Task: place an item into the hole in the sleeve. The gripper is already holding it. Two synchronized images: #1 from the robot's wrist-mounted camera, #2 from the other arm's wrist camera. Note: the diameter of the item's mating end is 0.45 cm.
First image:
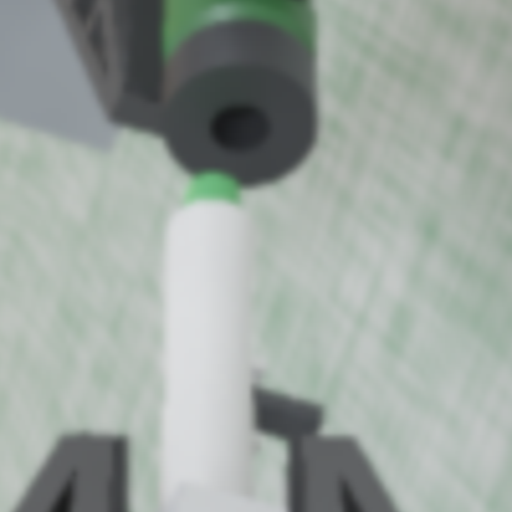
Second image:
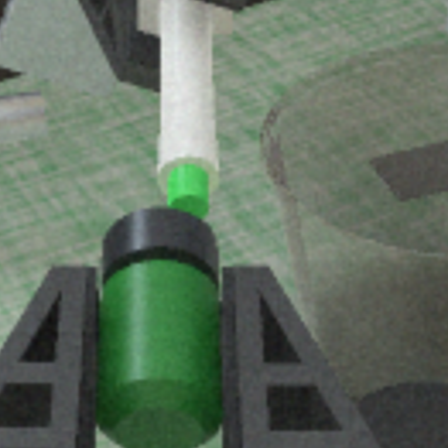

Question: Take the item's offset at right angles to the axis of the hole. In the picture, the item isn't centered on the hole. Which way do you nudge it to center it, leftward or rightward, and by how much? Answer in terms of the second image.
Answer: Leftward, 3 mm

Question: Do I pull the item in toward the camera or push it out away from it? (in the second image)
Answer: Push it out away from the camera, 1 mm.

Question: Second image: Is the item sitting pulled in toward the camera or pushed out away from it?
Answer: Pulled in toward the camera, 1 mm.

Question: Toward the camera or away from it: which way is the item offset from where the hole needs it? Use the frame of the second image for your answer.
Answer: Toward
